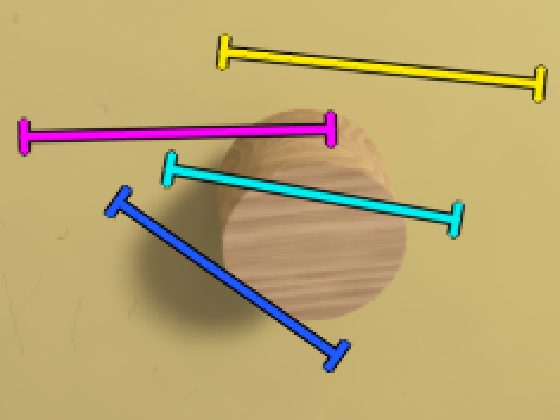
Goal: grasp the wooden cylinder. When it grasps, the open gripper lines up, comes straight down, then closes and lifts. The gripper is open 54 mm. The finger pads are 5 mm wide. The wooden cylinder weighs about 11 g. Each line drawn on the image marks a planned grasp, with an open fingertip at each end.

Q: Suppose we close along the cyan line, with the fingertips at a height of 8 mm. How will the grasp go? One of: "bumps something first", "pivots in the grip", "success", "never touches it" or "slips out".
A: success
